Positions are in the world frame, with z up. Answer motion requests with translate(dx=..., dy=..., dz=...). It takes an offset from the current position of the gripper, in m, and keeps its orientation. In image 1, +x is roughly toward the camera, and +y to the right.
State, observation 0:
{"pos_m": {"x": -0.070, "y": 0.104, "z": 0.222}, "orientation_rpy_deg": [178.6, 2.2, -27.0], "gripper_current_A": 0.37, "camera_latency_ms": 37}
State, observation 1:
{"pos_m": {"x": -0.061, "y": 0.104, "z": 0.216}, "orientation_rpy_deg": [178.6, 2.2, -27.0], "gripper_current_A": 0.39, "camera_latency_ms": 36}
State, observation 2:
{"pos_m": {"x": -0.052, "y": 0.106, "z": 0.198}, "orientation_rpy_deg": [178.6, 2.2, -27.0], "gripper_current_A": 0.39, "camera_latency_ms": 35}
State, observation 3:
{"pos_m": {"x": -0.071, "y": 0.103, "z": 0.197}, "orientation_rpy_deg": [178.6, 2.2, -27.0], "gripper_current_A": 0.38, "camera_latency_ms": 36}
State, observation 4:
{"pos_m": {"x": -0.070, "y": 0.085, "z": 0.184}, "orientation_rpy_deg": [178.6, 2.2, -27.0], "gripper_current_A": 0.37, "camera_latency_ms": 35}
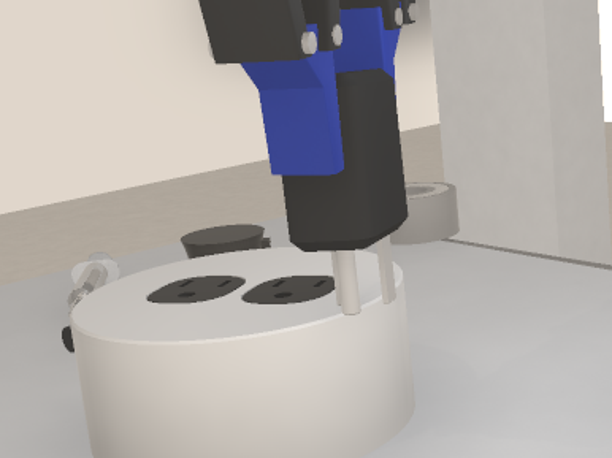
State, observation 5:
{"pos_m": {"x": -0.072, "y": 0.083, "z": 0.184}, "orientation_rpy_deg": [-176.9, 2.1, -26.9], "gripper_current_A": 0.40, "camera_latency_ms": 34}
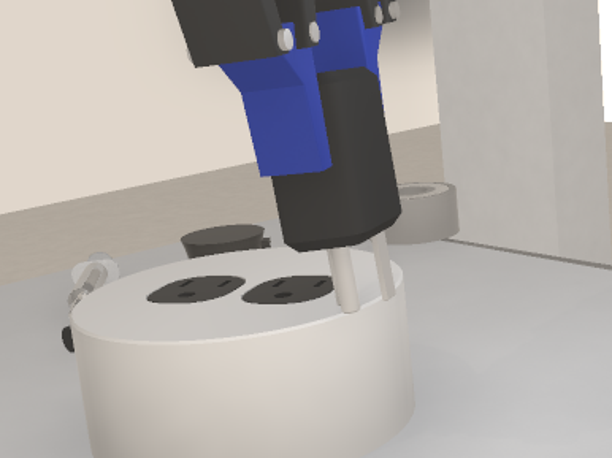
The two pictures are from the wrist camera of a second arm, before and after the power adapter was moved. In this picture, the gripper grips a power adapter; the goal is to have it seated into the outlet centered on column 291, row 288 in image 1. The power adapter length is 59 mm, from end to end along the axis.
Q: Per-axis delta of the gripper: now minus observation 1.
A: {"x": -0.011, "y": -0.021, "z": -0.032}

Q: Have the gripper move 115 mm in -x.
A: translate(dx=-0.115, dy=0.000, dz=0.000)

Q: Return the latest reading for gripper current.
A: 0.40 A
